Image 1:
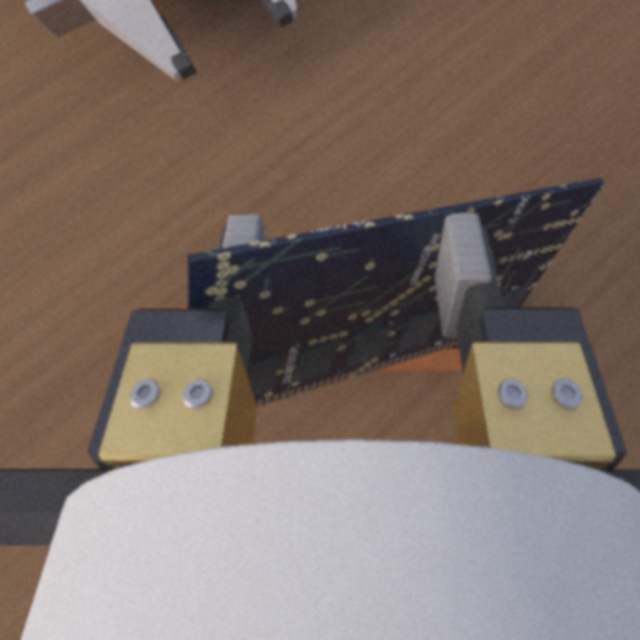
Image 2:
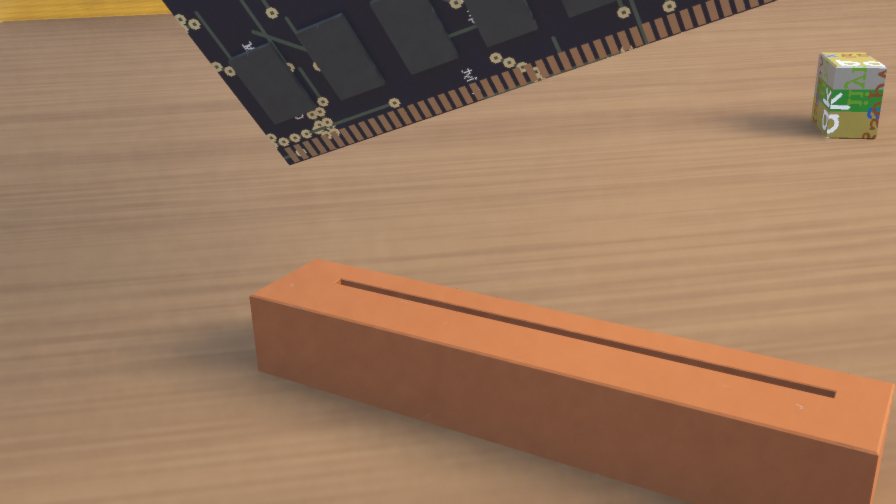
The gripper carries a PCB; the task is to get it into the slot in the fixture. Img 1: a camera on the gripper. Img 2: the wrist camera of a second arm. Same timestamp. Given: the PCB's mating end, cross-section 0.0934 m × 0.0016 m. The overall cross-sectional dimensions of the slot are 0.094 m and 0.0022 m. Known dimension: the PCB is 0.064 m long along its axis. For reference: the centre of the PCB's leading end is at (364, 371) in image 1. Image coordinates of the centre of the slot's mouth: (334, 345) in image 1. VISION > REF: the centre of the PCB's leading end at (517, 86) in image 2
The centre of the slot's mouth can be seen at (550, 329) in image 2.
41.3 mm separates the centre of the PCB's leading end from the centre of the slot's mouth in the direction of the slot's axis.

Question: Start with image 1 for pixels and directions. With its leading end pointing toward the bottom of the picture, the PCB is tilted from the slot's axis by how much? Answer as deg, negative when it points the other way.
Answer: 30
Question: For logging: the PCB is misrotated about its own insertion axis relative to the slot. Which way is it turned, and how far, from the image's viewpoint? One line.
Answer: counterclockwise 19 degrees
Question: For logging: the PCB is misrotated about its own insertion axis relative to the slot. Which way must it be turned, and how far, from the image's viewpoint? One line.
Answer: clockwise 19 degrees
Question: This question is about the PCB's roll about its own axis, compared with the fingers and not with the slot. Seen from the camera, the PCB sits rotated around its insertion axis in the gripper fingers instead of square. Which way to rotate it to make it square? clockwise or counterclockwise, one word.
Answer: clockwise
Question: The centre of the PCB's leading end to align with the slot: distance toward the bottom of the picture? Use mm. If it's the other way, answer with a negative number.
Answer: -5.9
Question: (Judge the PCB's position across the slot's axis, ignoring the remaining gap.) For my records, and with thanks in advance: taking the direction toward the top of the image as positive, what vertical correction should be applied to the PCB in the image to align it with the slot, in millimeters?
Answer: +5.9 mm
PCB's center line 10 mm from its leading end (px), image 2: (494, 39)
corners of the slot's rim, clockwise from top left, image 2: (341, 284), (347, 280), (823, 387), (820, 394)
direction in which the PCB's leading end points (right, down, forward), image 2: [0.44, 0.65, 0.62]
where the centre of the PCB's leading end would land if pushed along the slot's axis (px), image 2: (517, 305)
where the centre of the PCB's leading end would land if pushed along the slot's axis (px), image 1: (362, 364)
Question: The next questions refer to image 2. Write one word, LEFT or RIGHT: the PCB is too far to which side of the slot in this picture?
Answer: LEFT
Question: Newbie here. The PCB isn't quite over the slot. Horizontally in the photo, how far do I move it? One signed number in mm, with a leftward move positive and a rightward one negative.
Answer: -6.1 mm
